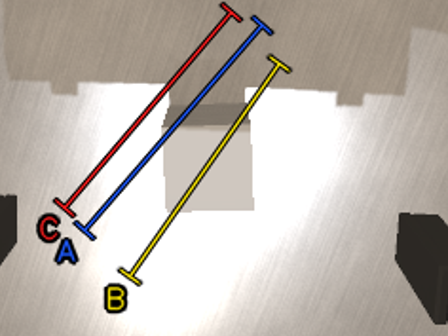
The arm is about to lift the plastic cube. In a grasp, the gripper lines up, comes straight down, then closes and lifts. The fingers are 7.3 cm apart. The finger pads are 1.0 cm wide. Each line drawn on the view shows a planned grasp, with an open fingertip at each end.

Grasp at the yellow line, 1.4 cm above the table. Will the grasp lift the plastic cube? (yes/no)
yes
